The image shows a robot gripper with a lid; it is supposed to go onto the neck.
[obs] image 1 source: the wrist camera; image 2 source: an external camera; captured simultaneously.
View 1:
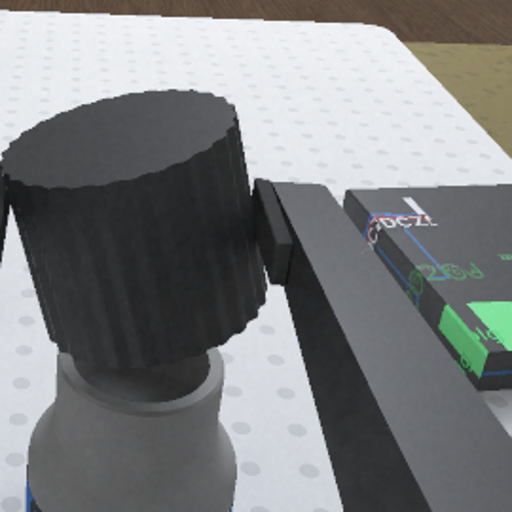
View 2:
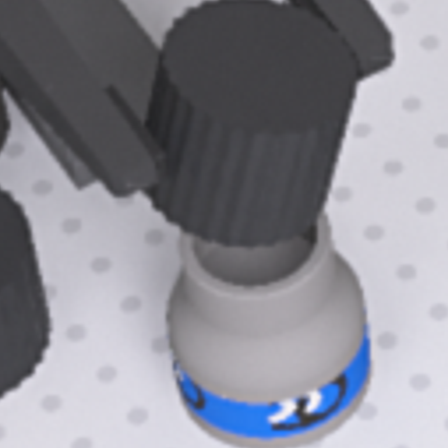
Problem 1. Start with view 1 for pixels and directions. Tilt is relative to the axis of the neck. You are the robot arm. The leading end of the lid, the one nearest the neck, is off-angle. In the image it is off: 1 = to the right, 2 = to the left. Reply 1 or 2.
1
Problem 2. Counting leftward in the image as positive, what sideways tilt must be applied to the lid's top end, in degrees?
-16°
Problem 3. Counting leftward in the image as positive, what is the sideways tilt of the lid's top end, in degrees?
16°
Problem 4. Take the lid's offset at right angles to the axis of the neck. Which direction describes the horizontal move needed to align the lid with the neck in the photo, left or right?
Left
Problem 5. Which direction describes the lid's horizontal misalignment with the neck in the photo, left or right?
Right
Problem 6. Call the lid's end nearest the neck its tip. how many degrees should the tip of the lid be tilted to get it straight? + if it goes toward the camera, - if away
-2°
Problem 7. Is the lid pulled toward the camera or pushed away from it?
pulled
